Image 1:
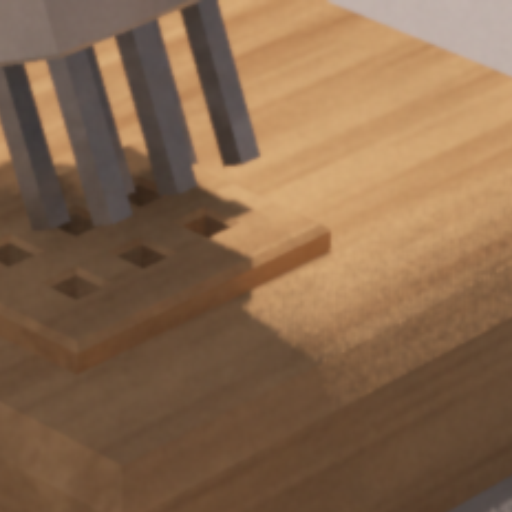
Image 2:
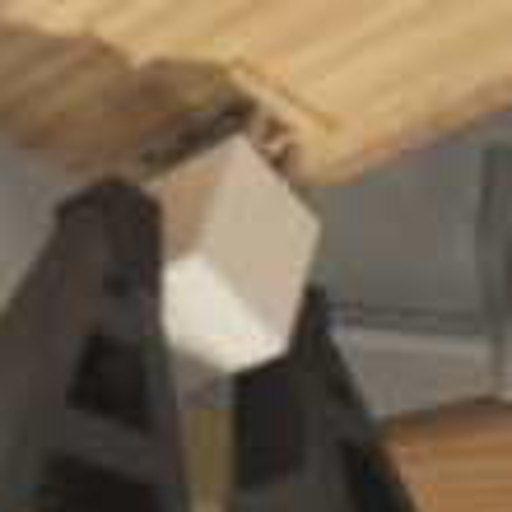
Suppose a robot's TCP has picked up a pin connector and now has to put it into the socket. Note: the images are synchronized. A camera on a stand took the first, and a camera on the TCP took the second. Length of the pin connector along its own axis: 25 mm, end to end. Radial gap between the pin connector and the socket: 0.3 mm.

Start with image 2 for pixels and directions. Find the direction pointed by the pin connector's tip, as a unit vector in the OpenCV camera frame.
[0.28, -0.57, 0.78]
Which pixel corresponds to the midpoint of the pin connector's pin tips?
[234, 149]
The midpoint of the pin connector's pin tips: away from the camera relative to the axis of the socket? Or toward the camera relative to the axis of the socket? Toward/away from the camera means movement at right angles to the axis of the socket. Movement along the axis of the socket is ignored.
Toward
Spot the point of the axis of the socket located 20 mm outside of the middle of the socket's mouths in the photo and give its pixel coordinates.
[218, 338]
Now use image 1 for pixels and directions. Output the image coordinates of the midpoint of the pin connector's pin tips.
[147, 193]
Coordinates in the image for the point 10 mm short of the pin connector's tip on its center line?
[96, 15]
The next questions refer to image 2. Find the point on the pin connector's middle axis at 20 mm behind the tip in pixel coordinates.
[180, 293]
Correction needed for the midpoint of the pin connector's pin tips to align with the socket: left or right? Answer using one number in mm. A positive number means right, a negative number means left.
-2
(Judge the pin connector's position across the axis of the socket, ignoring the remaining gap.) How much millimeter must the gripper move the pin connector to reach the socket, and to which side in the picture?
2 mm to the left
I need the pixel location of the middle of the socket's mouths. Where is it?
[210, 148]
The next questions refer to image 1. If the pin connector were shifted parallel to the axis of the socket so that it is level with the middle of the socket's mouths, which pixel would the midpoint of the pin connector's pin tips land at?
[146, 218]
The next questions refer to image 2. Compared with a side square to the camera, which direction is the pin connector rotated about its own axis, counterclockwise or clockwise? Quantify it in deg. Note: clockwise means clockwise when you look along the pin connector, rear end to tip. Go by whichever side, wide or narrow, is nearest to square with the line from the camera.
Clockwise, 34.3°
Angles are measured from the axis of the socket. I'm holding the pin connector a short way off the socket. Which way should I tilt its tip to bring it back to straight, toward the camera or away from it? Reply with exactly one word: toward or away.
toward
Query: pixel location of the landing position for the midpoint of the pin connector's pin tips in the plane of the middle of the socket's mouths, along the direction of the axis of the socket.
[233, 135]
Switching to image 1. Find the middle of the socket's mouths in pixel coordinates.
[108, 236]
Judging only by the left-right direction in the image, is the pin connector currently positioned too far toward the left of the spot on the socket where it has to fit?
No
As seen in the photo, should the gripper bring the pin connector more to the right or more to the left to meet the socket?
It should bring it more to the left.
